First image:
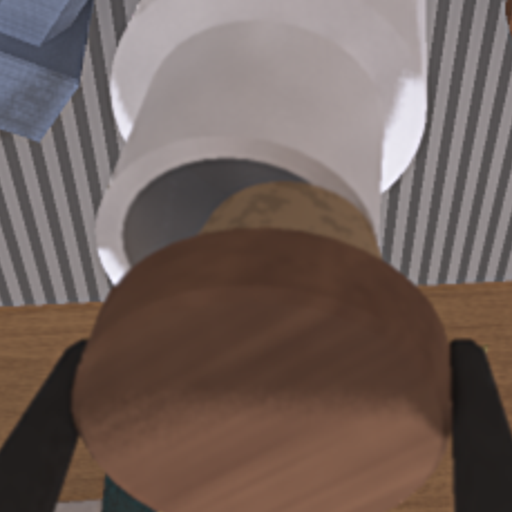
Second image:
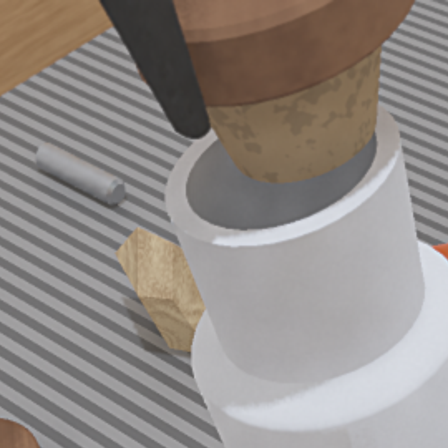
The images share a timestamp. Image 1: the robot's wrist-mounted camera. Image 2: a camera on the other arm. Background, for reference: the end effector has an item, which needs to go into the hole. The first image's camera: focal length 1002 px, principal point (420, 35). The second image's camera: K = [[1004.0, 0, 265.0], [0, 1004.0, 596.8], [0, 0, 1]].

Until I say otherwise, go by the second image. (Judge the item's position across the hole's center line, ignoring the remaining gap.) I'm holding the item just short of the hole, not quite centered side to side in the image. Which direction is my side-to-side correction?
Leftward.
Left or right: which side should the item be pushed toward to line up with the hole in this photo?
left
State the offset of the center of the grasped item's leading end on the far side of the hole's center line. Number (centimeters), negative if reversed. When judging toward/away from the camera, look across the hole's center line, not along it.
0.51
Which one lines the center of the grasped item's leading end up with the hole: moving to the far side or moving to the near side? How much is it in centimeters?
0.51 cm to the near side
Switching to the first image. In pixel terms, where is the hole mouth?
(237, 248)
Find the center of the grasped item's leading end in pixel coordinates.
(290, 249)
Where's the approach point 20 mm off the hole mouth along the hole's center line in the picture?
(209, 373)
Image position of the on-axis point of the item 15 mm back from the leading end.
(276, 339)
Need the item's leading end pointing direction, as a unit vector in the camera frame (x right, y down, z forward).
[0.00, -0.52, 0.86]
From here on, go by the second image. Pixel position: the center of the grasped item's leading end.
(303, 135)
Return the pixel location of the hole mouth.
(279, 164)
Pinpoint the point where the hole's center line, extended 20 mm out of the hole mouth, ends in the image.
(242, 32)
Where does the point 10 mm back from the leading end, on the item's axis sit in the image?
(287, 72)
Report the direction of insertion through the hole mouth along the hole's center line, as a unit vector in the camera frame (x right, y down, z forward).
[0.26, 0.54, 0.80]
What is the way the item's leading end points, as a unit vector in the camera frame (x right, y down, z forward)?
[0.26, 0.54, 0.80]
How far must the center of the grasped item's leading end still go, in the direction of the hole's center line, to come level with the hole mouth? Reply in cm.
0.02 cm
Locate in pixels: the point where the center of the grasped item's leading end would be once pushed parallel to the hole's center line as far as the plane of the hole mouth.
(303, 136)
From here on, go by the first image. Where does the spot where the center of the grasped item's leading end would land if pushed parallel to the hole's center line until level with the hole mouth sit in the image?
(291, 248)
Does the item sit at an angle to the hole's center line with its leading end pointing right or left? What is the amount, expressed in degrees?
0°
